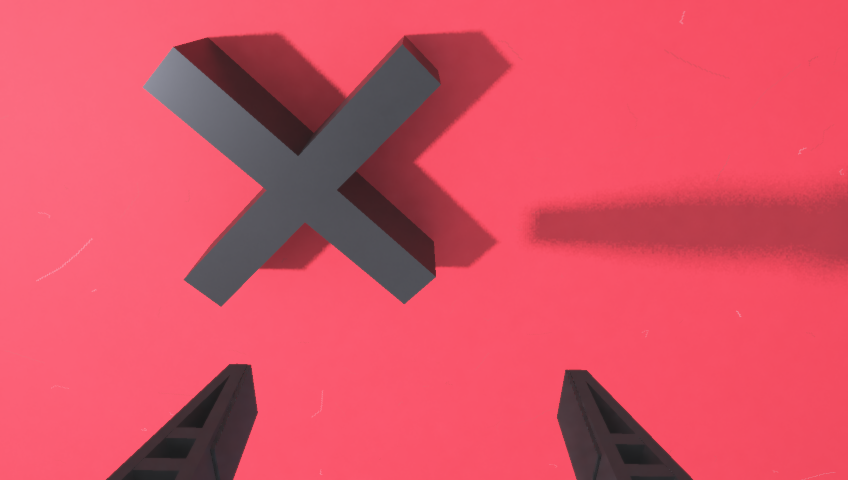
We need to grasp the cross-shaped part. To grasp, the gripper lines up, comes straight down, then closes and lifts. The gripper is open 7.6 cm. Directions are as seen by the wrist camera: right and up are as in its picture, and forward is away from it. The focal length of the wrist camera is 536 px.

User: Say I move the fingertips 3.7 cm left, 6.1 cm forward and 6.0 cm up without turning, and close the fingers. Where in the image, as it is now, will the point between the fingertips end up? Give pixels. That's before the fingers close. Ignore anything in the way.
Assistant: (310, 177)

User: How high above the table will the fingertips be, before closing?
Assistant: 1.6 cm

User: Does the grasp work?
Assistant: Yes
